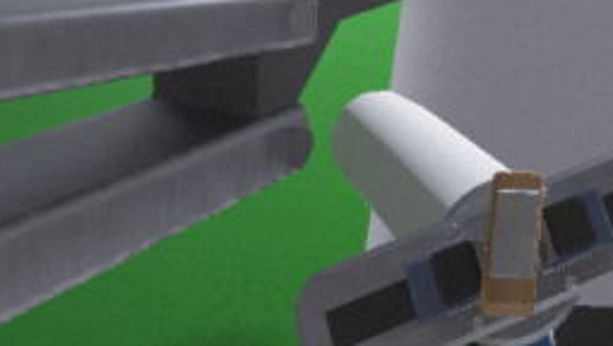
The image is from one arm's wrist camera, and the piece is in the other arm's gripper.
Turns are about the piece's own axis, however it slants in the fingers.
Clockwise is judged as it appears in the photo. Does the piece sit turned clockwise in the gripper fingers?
yes
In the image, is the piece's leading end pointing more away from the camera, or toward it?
toward
